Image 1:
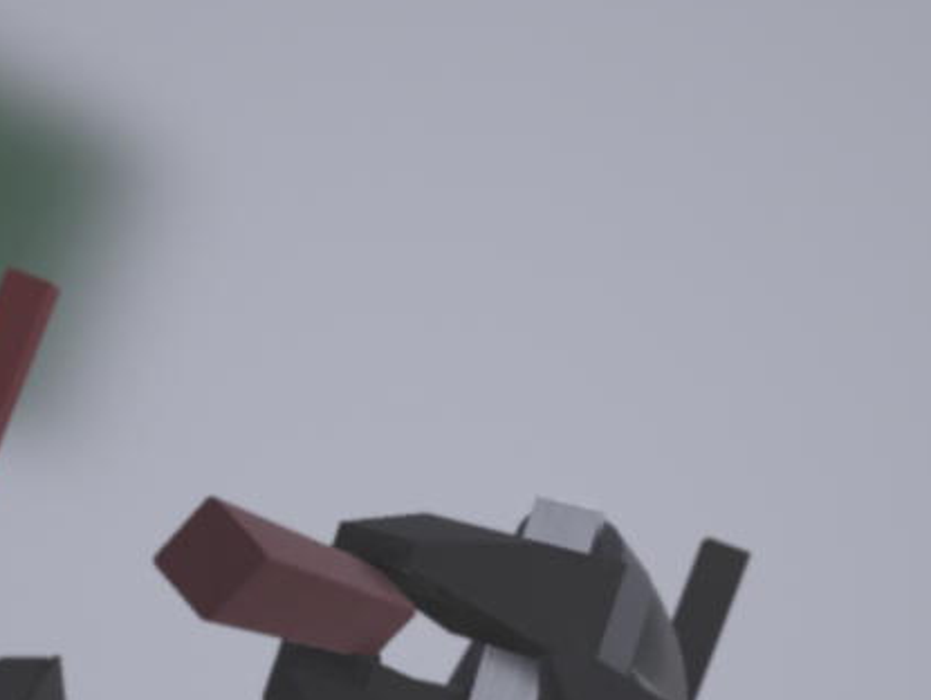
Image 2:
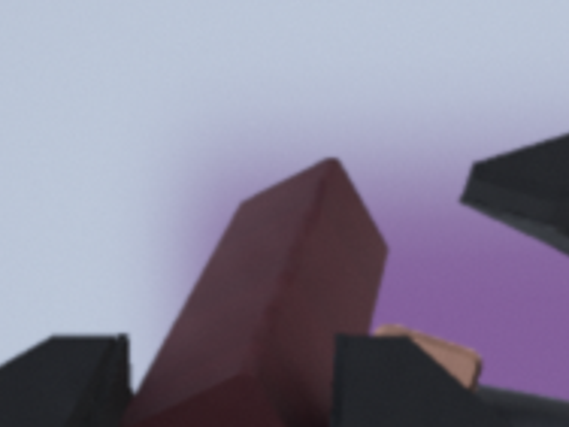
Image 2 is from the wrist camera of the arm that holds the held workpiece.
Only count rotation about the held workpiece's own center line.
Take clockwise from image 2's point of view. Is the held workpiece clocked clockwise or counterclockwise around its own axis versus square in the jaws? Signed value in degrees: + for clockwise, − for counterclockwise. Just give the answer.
-28.5

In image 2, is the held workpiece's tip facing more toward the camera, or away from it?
Away

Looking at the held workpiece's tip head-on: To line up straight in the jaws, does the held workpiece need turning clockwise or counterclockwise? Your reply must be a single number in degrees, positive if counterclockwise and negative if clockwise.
28.5

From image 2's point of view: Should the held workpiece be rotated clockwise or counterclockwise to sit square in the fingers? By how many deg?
Clockwise, 28.5°

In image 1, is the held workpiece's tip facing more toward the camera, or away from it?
Toward

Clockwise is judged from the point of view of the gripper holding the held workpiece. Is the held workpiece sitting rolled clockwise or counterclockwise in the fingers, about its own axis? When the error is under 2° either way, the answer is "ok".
Counterclockwise
